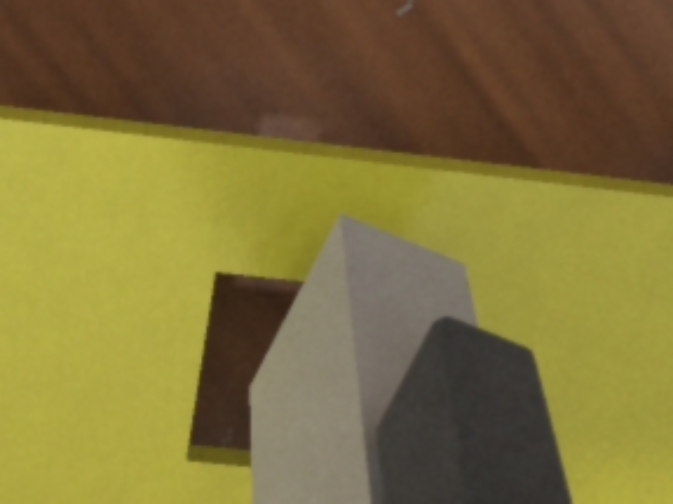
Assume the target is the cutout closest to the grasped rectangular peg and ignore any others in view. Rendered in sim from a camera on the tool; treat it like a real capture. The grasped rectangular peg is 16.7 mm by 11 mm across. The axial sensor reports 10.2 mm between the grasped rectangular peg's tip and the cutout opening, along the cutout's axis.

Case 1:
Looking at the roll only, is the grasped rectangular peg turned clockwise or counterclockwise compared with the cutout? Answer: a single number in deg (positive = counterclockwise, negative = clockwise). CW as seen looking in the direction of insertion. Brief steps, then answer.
Across its tip, its midline runs from (294, 300) to (418, 349)
Matched to the cutout, that would run from (288, 318) to (424, 332)
So it's rolled about 17° clockwise
So: -17
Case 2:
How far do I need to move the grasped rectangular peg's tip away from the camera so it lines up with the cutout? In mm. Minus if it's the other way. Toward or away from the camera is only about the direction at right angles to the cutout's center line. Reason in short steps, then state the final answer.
Tip at (357, 325), cutout at (272, 374)
Gap along the axis ≈ 10.2 mm
Pushed straight in, it lands at (351, 267)
Its miss has a component of 100.7 px towards the camera
Scale that way ≈ 10.66 px/mm
Offset = 100.7 / 10.66 = 9.4 mm
So: 9.4
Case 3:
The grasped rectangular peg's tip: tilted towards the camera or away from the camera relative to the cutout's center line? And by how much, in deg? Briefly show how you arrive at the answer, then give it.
Tip at (357, 325)
20 mm back along its center line: (372, 461)
If it were straight, that would be at (370, 459)
The difference has a component of 2.2 px away from the camera
At about 12.38 px/mm, that's 2.2 / 12.38 = 0.2 mm
Its rear end leans asin(0.2 / 20) = 1° that way, so its tip points towards the camera
So: towards, 1 deg
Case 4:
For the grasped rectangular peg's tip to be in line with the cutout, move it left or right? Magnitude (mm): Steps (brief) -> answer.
Tip at (357, 325), cutout at (272, 374)
Gap along the axis ≈ 10.2 mm
Pushed straight in, it lands at (351, 267)
Its miss has a component of 85.1 px right
Scale that way ≈ 11.84 px/mm
Offset = 85.1 / 11.84 = 7.2 mm
So: left, 7.2 mm
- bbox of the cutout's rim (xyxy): [185, 271, 360, 474]
